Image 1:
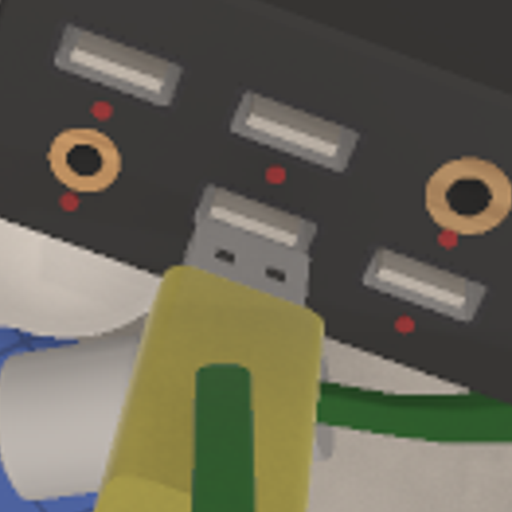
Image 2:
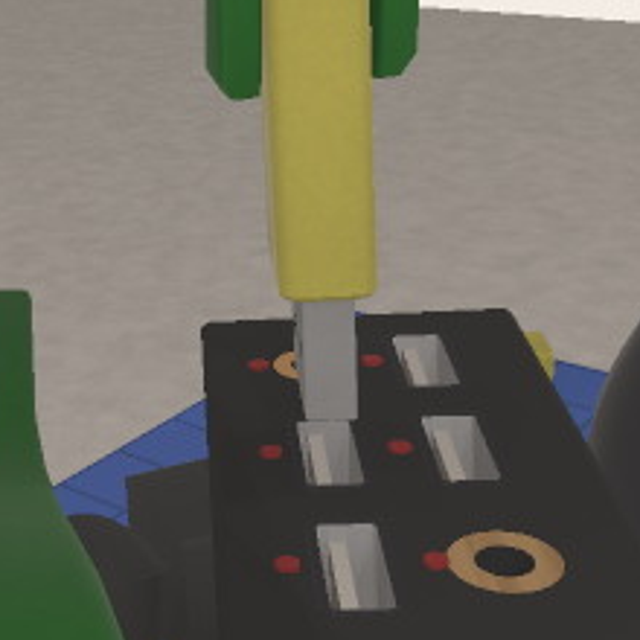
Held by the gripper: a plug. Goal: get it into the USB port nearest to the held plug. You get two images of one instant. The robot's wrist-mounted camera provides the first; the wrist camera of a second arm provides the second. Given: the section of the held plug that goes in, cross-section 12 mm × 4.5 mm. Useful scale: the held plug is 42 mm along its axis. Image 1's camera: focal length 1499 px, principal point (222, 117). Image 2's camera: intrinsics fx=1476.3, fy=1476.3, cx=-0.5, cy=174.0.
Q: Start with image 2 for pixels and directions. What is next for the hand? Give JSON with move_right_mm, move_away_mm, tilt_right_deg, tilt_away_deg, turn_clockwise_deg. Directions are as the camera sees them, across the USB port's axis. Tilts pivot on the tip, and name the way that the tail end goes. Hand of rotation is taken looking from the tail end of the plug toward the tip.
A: {"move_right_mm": 0.1, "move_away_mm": -0.1, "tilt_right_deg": 0, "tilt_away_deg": 0, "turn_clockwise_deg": 0}
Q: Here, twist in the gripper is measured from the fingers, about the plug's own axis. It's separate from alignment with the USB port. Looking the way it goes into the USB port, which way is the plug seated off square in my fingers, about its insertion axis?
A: Clockwise
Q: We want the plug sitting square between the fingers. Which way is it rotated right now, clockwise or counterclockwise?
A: Right now it's rotated clockwise, by 19°.
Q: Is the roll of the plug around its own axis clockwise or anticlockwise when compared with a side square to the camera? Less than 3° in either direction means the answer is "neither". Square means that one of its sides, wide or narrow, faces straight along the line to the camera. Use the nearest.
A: Anticlockwise
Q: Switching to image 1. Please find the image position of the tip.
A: (248, 252)
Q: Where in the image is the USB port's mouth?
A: (255, 223)
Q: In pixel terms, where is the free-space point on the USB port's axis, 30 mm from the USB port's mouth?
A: (222, 393)
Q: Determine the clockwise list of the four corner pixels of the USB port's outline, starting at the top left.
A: (207, 183), (319, 224), (302, 261), (192, 221)
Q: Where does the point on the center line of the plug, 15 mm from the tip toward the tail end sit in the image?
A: (232, 337)
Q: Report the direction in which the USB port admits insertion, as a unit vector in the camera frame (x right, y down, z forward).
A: [0.11, -0.44, 0.89]
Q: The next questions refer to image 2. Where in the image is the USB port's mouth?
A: (329, 451)
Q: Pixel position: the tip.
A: (325, 391)
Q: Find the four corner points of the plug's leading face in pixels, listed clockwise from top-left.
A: (295, 365), (343, 362), (358, 421), (306, 423)
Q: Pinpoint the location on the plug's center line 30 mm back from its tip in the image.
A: (312, 72)
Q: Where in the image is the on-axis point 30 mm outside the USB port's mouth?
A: (318, 139)
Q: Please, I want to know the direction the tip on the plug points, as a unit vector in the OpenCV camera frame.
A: [0.10, 0.95, 0.29]
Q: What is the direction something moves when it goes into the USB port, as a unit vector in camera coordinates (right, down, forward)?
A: [0.10, 0.95, 0.29]
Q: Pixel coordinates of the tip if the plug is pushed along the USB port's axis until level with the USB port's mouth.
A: (327, 451)
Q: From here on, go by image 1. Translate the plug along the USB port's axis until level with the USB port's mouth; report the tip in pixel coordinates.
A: (254, 223)
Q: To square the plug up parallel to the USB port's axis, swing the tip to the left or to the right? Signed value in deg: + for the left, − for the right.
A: 0
